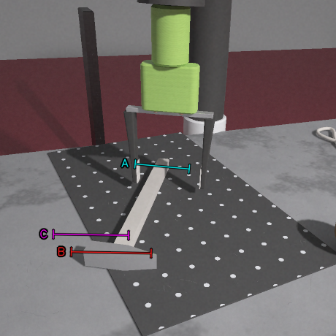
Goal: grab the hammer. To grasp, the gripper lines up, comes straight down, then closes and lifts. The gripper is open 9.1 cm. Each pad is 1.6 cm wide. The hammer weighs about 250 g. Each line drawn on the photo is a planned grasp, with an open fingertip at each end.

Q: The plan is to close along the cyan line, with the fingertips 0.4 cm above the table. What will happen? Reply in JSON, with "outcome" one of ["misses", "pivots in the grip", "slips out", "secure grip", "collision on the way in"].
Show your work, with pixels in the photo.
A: Open fingertips: (135, 163) and (189, 168)
Way in: clear.
The fingers overlap it by 1.1 cm from their tips.
Width at the pads: 1.7 cm
Once gripped, the pads press on it head-on.
Weight: about 250 g
Center of mass: (121, 244), 22.7 cm horizontally from the middle of where it's gripped
That's more twist than the pads can resist.
Answer: {"outcome": "pivots in the grip"}
